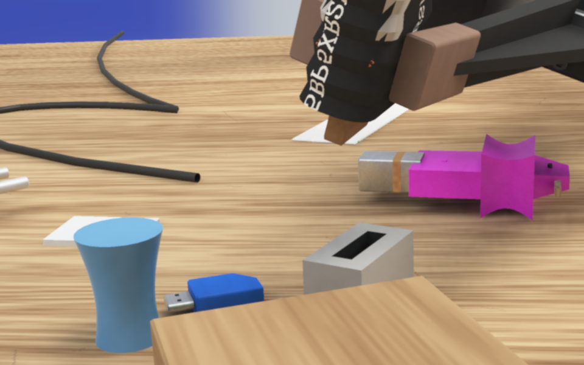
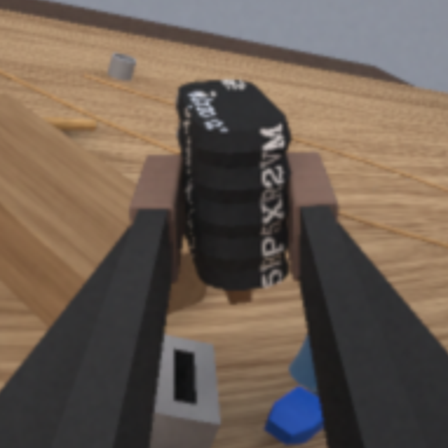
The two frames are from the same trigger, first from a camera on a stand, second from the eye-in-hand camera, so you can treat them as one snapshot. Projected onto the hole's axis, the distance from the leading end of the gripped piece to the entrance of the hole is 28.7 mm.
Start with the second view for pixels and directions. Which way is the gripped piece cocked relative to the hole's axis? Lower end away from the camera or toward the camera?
Away

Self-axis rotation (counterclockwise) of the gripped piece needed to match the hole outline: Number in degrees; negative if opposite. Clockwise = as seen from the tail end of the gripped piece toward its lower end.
-8

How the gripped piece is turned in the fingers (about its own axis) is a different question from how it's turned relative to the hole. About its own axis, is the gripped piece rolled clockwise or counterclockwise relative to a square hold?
Counterclockwise

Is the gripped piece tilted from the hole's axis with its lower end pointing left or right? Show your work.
Lower end at (231, 281)
30 mm back along its center line: (228, 155)
If it were straight, that would be at (273, 159)
The difference has a component of 43.8 px left
At about 4.93 px/mm, that's 43.8 / 4.93 = 8.9 mm
Its tail end leans asin(8.9 / 30) = 17° that way, so its lower end points right
=> Right

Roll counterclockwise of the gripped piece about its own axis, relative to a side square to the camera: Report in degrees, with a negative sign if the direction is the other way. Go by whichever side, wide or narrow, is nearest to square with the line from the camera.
11

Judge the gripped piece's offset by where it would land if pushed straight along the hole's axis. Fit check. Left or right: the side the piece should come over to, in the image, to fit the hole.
Left

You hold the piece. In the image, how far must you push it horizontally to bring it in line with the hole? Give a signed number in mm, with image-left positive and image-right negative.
+2.8 mm

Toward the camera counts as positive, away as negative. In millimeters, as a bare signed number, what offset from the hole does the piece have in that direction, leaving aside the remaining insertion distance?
-0.9

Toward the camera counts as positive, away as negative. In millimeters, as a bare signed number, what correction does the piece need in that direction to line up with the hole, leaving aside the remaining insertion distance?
0.9
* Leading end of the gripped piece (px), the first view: (346, 132)
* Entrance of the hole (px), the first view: (360, 244)
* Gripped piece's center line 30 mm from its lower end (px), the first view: (377, 13)
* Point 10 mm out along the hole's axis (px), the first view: (359, 206)
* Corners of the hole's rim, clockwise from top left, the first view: (331, 256), (367, 230), (386, 233), (351, 259)
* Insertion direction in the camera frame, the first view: [0.04, 0.96, 0.28]
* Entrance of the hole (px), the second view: (184, 375)
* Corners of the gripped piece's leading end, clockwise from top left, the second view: (213, 262), (232, 260), (251, 302), (229, 305)
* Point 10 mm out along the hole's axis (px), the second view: (195, 344)
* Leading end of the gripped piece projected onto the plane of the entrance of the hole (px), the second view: (196, 377)
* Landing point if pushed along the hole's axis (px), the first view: (349, 243)

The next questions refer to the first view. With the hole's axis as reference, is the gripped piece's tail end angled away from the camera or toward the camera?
Toward

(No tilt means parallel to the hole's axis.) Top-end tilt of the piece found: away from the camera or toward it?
The top end is tilted 9° toward the camera.
